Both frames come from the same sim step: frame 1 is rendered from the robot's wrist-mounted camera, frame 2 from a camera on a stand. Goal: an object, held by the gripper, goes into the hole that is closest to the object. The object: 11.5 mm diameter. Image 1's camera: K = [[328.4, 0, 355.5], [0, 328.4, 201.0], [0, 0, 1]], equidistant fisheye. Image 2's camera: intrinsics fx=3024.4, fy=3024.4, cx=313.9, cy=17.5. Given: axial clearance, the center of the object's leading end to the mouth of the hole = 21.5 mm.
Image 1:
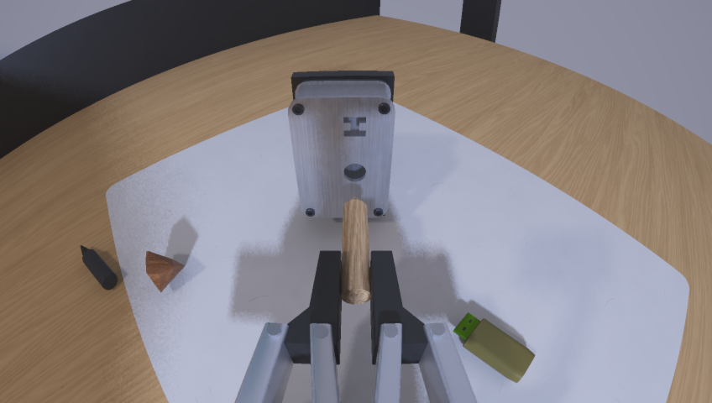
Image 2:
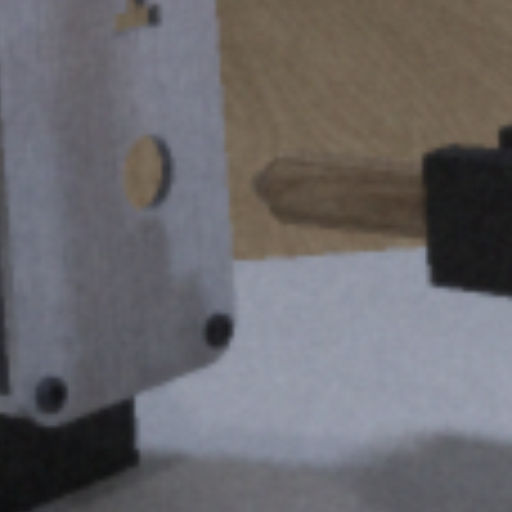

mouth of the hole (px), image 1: (354, 172)
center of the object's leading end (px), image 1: (355, 198)
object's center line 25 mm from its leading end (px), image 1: (355, 236)
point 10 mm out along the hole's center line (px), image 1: (354, 184)
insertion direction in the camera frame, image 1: [0.00, -0.67, 0.74]
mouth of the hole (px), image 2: (148, 173)
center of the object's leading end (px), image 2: (255, 183)
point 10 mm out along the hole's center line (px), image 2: (197, 178)
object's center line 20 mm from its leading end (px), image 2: (360, 193)
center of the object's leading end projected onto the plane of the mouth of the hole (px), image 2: (148, 172)
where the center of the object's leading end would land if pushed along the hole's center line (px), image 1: (354, 172)
